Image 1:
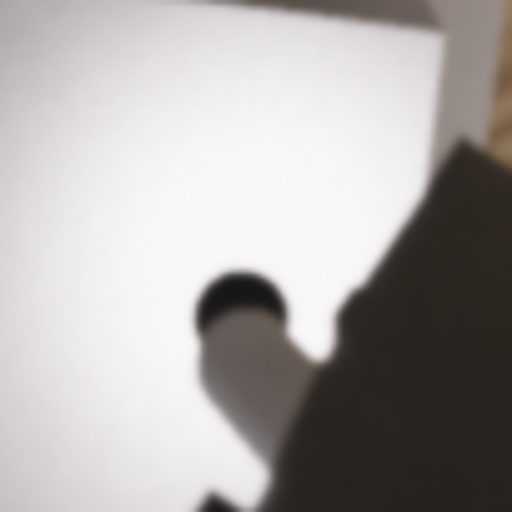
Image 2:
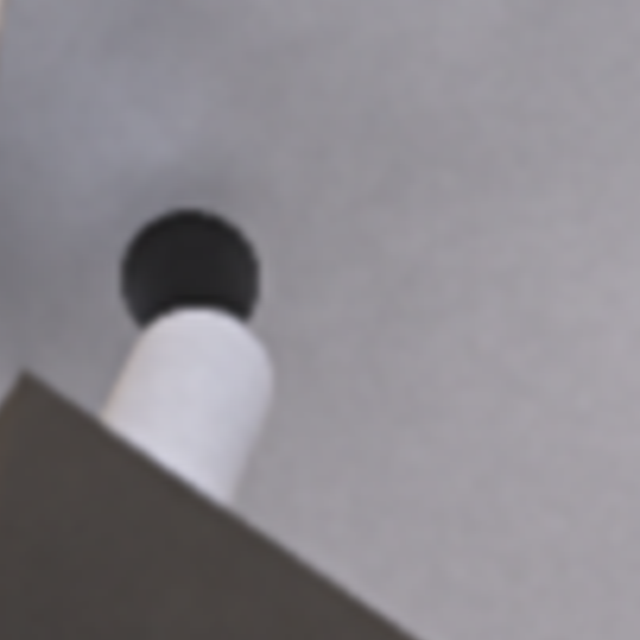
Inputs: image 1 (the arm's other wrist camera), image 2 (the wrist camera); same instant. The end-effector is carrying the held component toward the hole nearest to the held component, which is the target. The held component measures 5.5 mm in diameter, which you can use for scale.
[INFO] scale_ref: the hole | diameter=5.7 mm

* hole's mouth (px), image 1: (241, 317)
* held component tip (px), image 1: (245, 364)
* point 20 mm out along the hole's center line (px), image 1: (250, 435)
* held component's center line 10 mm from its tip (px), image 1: (288, 409)
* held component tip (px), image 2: (201, 380)
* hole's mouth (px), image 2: (190, 279)
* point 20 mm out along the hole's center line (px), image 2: (207, 418)
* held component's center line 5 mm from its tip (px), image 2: (180, 427)
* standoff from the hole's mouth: 1.16 cm
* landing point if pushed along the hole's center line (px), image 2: (191, 302)
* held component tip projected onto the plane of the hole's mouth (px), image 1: (240, 300)
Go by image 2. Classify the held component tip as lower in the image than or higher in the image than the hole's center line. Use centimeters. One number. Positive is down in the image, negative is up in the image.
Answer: 0.09
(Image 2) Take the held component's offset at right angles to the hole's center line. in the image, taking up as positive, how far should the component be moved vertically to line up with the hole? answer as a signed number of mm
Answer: +0.9 mm
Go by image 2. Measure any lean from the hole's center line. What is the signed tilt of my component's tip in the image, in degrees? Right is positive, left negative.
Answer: 11°
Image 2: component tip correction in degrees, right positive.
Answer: -11
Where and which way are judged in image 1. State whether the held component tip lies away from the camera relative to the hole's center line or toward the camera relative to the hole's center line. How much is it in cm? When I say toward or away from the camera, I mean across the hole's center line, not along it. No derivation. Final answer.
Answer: 0.09 cm toward
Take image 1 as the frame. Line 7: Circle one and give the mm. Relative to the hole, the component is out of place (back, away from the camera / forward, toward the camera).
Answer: Forward, toward the camera, 0.9 mm
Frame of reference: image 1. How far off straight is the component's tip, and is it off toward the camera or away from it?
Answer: 4°, away from the camera
